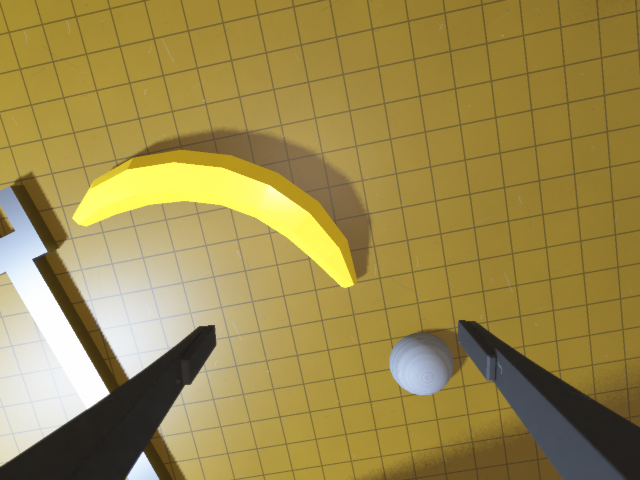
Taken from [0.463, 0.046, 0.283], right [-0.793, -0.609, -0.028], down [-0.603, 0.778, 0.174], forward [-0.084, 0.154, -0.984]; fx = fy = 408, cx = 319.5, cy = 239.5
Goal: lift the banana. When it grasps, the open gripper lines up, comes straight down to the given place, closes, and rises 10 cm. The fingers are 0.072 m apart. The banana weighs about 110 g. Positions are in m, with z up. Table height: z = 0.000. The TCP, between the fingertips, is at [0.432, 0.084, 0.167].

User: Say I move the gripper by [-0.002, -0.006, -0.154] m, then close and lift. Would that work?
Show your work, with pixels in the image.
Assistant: Open fingertips: [287, 237] and [395, 234]
Their height above the table: 0.013 m
Way in: a finger hits the banana at [286, 234].
Answer: No.

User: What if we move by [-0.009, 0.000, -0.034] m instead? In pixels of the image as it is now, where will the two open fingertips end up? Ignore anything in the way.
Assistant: [260, 312] and [448, 308]

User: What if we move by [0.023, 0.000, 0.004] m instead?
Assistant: [146, 293] and [398, 287]

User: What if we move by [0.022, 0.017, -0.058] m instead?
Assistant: [190, 281] and [352, 278]

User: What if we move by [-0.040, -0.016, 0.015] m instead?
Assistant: [356, 402] and [633, 399]
